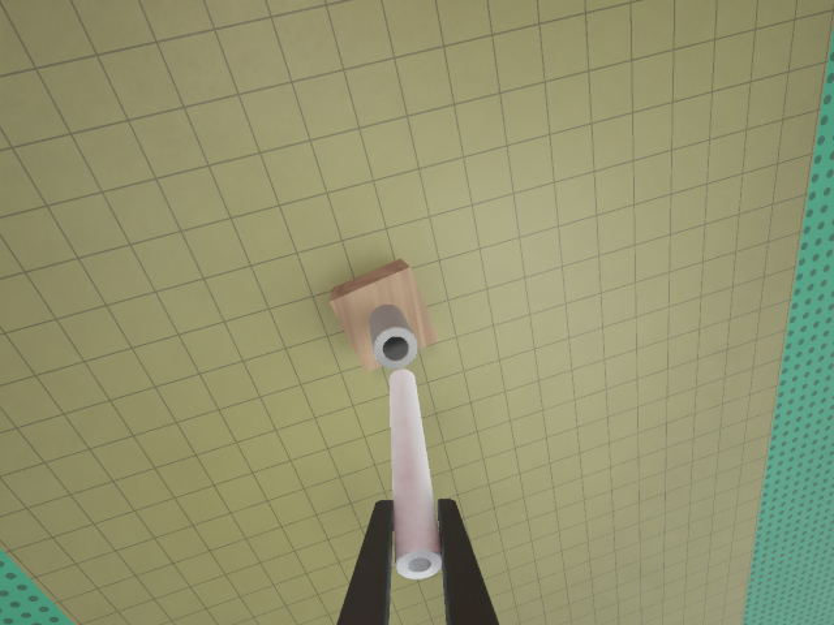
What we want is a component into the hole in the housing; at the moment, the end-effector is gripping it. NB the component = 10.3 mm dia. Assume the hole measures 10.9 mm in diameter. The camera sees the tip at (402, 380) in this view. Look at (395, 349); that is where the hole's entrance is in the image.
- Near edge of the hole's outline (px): (392, 337)
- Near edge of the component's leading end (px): (398, 369)
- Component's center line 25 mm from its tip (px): (406, 422)
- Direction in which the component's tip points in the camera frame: [-0.08, -0.41, 0.91]
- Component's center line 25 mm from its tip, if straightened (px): (413, 415)
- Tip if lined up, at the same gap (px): (399, 360)
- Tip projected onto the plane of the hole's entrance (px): (398, 367)

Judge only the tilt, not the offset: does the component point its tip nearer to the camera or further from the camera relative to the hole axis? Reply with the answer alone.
Nearer

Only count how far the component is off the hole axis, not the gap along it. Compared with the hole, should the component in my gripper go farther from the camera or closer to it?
It should go closer to the camera.

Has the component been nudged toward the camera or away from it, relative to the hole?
Away from it

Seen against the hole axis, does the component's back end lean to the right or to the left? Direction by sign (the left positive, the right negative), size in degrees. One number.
+6.6

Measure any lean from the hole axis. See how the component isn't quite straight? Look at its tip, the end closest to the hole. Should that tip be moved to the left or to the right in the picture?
Left
